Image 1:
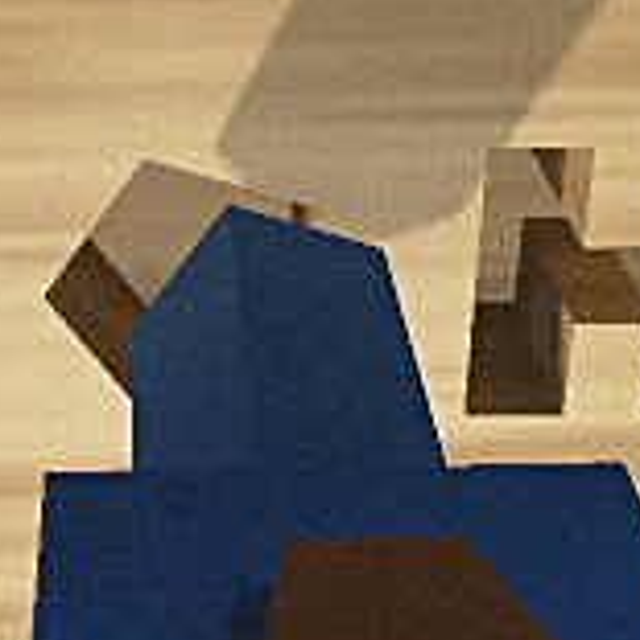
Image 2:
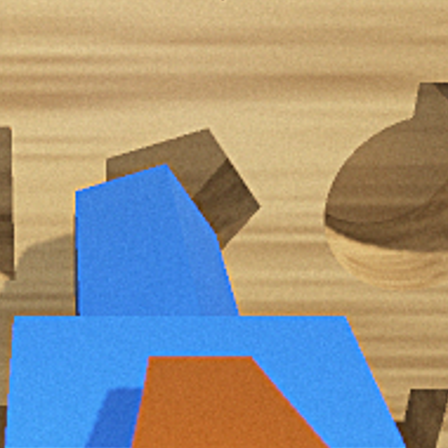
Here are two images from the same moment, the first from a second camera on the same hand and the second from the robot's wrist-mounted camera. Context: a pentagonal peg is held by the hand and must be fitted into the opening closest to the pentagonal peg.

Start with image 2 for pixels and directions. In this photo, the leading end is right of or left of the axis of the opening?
Left
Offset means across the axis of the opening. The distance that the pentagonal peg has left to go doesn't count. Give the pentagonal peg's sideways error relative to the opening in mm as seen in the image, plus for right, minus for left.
-9.1 mm
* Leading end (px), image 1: [269, 325]
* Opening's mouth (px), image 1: [192, 294]
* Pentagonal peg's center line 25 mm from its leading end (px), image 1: [282, 420]
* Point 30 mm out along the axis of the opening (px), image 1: [200, 399]
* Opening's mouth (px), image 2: [174, 206]
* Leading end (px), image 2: [137, 234]
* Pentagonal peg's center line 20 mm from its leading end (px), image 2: [144, 277]
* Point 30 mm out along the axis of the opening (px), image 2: [188, 268]
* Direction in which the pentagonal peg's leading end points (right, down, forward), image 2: [0.00, -0.55, 0.84]
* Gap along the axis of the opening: 12.1 mm
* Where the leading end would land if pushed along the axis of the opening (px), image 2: [134, 210]
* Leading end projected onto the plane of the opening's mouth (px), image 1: [263, 285]
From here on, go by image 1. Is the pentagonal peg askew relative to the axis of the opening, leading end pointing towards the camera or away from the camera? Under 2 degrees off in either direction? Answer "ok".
ok
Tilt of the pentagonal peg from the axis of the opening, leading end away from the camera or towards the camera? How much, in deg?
0 degrees
